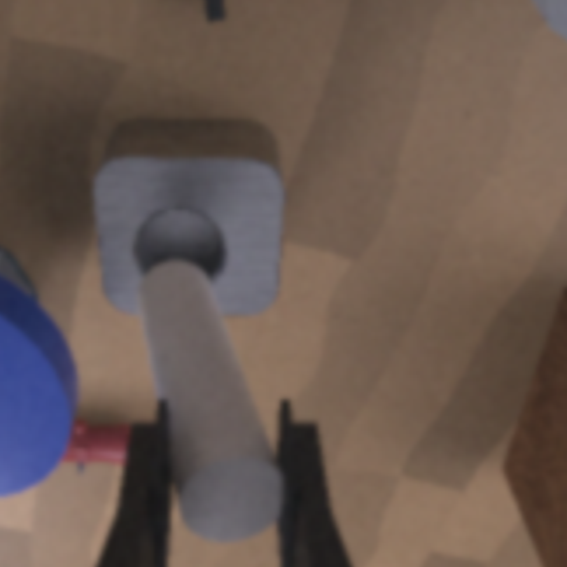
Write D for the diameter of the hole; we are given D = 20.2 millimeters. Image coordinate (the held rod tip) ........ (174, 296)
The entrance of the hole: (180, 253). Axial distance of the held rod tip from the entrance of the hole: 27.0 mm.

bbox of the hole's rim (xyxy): [137, 211, 222, 292]
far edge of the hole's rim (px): (176, 291)
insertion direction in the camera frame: [0.00, -0.65, 0.76]
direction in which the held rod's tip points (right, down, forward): [-0.17, -0.61, 0.77]
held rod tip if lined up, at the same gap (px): (174, 308)
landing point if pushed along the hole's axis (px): (180, 242)
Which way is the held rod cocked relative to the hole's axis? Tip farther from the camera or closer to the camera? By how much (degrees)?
farther, 3 degrees
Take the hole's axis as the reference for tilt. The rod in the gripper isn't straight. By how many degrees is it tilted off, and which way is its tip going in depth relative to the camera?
3°, tip away from the camera
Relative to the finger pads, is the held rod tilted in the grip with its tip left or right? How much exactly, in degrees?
left, 10 degrees
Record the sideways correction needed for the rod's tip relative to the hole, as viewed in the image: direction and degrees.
Right, 10°
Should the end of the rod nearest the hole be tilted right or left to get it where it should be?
right
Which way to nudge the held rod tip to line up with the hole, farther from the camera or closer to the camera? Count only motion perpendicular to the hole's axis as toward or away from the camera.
farther
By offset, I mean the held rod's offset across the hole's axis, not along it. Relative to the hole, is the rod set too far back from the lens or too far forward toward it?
Too far forward toward the lens, 3 mm.
